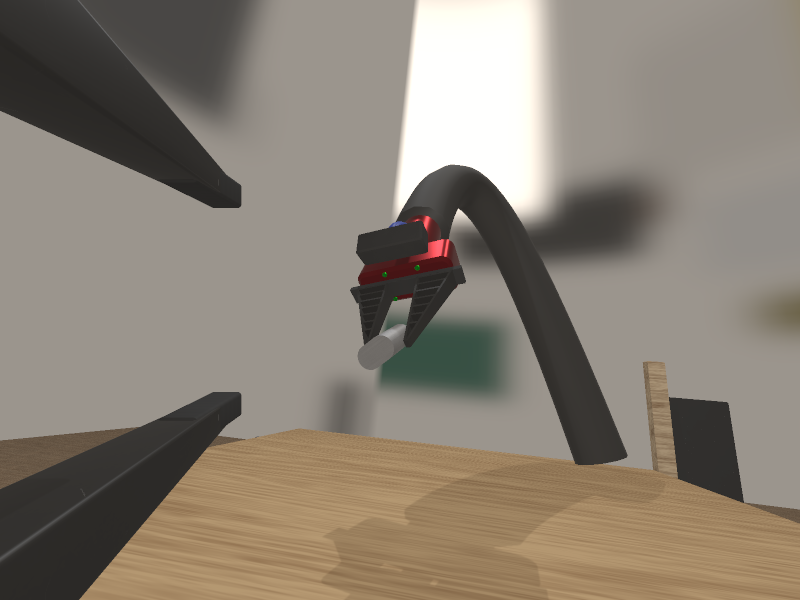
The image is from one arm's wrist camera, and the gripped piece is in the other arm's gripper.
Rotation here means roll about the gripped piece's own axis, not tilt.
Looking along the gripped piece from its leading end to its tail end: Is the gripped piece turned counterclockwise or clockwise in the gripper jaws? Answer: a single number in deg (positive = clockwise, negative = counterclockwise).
-27
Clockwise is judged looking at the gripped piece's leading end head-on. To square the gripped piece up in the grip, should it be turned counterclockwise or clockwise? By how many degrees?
Clockwise, 27°
